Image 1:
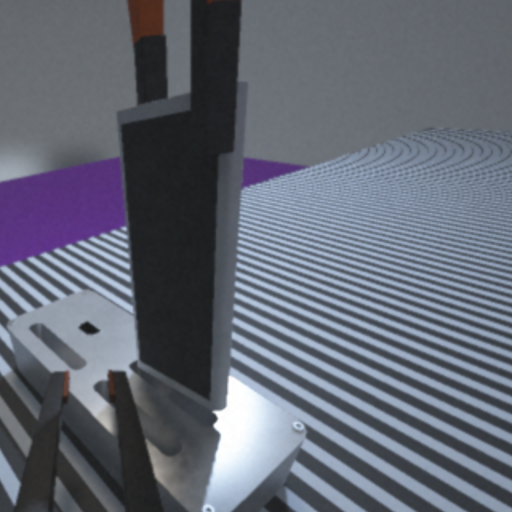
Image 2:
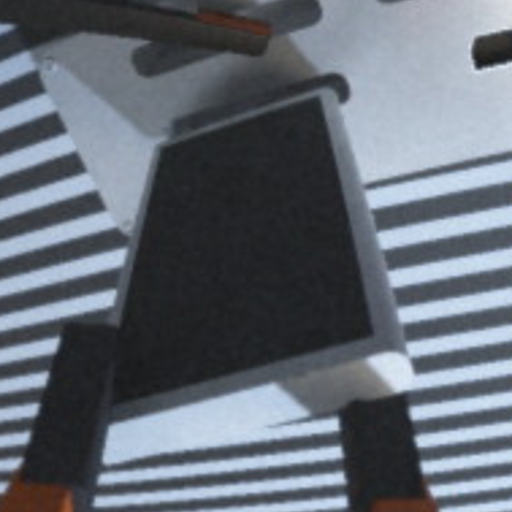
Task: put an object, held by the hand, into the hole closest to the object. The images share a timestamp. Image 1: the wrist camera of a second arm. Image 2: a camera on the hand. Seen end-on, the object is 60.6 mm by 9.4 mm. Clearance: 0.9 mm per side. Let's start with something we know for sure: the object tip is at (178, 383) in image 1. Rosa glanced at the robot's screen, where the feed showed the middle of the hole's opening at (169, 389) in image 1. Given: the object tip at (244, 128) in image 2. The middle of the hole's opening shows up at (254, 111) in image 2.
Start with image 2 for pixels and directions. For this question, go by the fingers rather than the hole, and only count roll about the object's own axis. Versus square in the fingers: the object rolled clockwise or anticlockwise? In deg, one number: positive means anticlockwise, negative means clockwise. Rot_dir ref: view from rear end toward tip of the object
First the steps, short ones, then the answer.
Across its tip, its midline runs from (155, 158) to (337, 98)
Square in the fingers, that would run from (147, 125) to (341, 133)
So it's rolled about 22° anticlockwise
Answer: 22

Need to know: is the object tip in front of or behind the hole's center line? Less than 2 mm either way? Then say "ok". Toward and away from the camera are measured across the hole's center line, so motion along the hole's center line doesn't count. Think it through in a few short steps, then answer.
Image 2: tip at (244, 128), hole at (254, 111)
Image 1: tip at (178, 383), hole at (169, 389)
Let g be the gap along the axis, d the offset away from image 2's camera, and s the offset to the right in image 2
s ≈ -0.8 mm
In image 2 it looks 5.9 mm out along the axis: 0.4 g + 0.92 d = 5.9
In image 1 it looks 3.8 mm out along the axis: 0.71 g + 0.08 d + 0.7 s = 3.8
Solving: g = 5.7 mm, d = 3.9 mm
Answer: behind

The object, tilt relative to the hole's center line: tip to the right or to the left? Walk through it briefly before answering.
Tip at (244, 128)
50 mm back along its center line: (243, 201)
If it were straight, that would be at (211, 203)
The difference has a component of 28.6 px to the right
At about 3.93 px/mm, that's 28.6 / 3.93 = 7.3 mm
Its rear end leans asin(7.3 / 50) = 8° that way, so its tip points to the left
Answer: left

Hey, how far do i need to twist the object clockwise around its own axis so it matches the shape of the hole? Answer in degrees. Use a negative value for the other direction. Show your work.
Across its tip, its midline runs from (155, 158) to (337, 98)
Matched to the hole, that would run from (156, 159) to (336, 97)
So it's rolled about 1° clockwise
Answer: -1

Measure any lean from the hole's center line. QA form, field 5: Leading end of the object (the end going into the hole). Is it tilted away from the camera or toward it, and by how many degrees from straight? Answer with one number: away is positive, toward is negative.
4°

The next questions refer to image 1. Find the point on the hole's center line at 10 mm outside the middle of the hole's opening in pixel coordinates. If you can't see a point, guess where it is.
(171, 376)

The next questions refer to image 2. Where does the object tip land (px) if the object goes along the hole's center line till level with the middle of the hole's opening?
(247, 121)

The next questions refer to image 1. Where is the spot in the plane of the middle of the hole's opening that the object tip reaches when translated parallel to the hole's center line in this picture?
(177, 390)
